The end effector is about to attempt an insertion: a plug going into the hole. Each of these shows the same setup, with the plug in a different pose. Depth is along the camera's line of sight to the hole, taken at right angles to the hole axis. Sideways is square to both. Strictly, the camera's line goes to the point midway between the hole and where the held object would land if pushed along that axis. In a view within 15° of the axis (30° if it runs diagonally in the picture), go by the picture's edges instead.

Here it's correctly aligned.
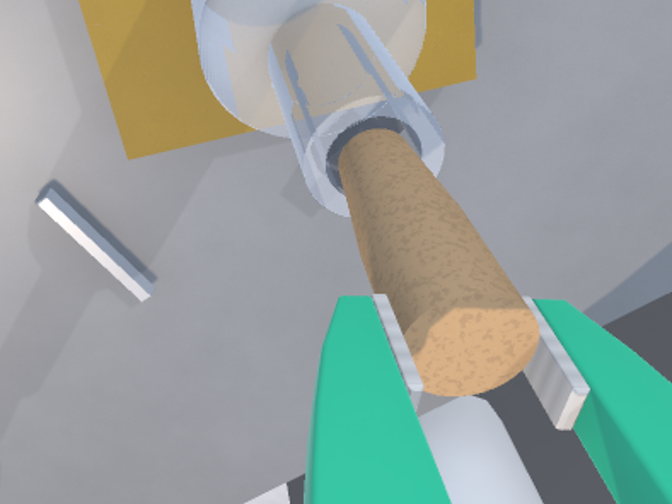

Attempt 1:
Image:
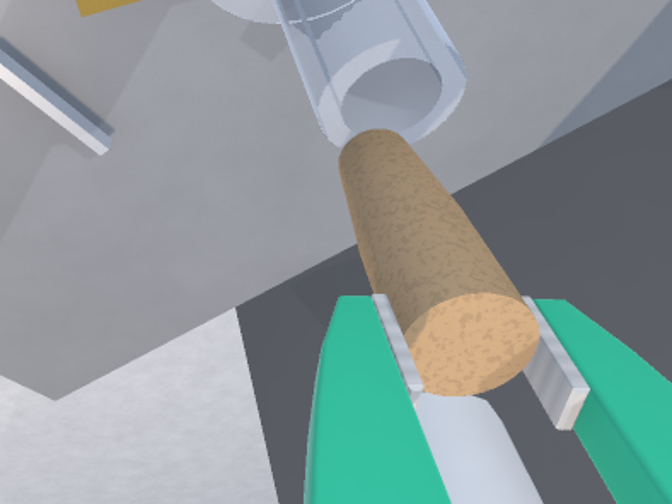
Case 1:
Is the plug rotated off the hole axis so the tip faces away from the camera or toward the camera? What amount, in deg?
17° away
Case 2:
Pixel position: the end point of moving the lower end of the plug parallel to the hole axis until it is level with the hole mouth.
(370, 152)
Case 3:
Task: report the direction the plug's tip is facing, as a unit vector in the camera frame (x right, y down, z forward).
[0.02, -0.55, 0.84]

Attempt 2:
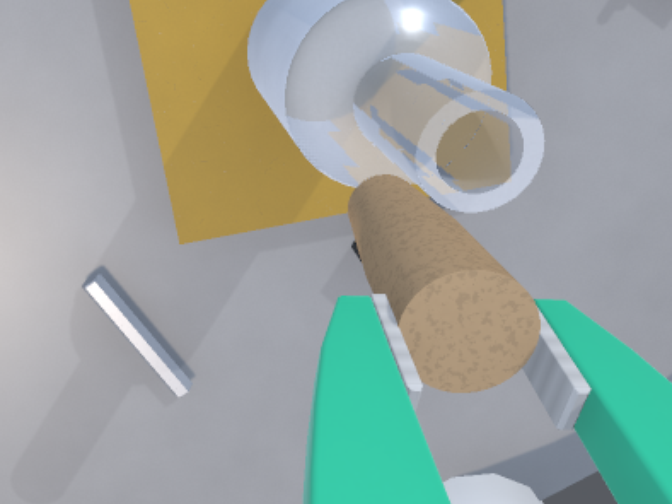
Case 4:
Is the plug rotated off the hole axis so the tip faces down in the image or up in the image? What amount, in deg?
0°
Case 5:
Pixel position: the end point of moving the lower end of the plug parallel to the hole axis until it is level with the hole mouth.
(364, 185)
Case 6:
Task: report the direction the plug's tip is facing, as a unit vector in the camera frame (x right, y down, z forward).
[0.08, -0.34, 0.94]

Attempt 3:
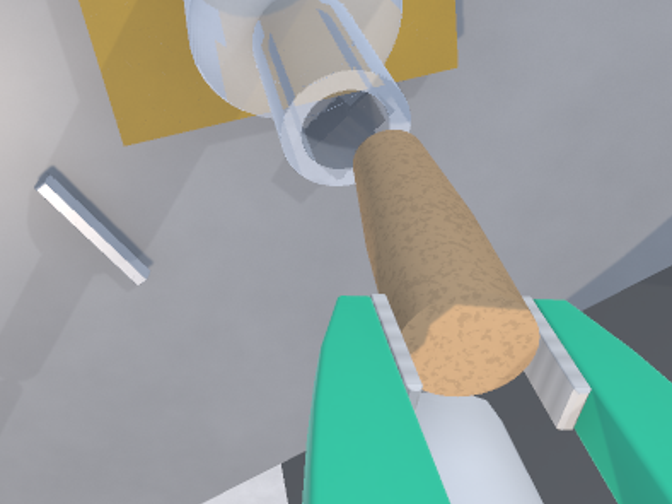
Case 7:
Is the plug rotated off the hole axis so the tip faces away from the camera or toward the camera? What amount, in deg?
2° away
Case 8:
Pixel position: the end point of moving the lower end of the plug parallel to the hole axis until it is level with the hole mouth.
(370, 127)
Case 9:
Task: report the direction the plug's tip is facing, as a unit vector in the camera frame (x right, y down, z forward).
[0.07, -0.54, 0.84]

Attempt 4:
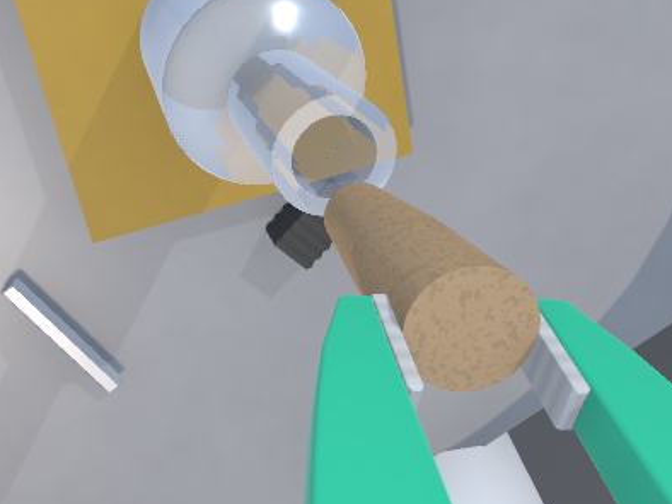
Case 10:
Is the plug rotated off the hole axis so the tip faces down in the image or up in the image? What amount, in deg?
4° down
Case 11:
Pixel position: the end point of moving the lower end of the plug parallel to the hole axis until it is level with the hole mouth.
(337, 192)
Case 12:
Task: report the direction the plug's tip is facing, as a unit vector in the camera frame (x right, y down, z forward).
[-0.02, -0.31, 0.95]

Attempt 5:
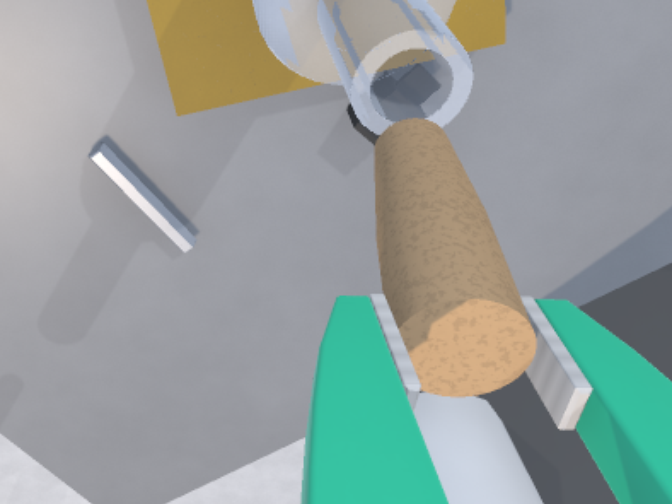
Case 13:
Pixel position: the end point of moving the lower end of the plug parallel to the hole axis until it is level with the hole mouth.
(375, 78)
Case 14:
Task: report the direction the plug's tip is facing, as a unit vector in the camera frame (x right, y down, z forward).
[0.15, -0.59, 0.79]

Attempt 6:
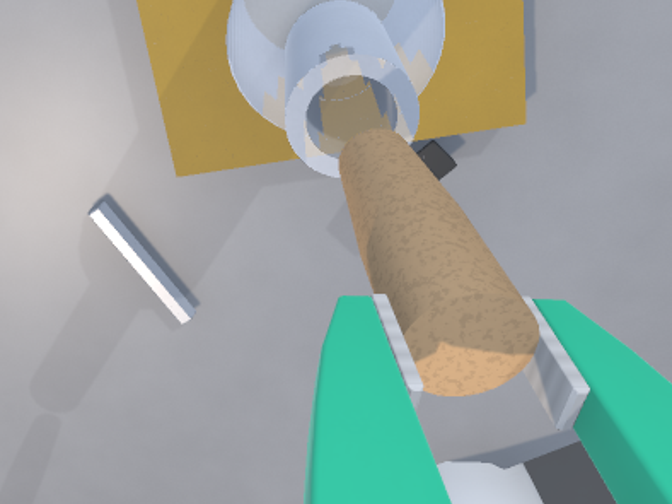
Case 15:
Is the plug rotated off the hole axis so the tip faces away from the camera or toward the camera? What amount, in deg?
9° toward
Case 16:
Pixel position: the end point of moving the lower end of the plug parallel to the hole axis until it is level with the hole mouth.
(367, 136)
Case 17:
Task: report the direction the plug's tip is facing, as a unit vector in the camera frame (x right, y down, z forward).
[0.02, -0.55, 0.84]

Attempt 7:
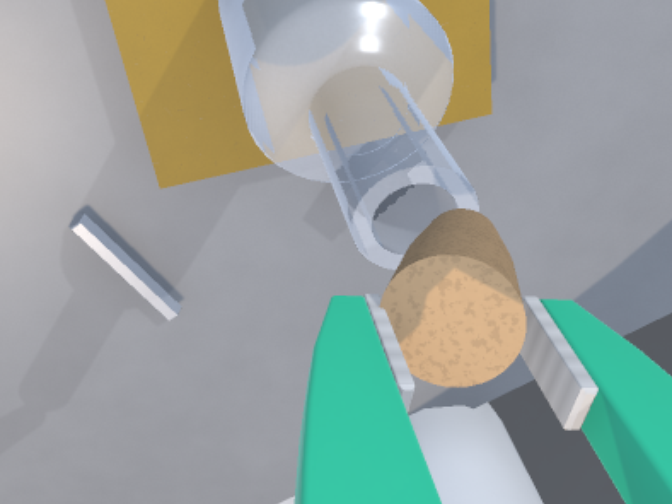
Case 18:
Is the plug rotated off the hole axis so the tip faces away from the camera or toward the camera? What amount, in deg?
30° away
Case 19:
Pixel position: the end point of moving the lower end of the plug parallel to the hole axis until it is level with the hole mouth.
(437, 203)
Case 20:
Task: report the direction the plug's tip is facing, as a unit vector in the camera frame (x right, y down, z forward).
[0.40, -0.18, 0.90]
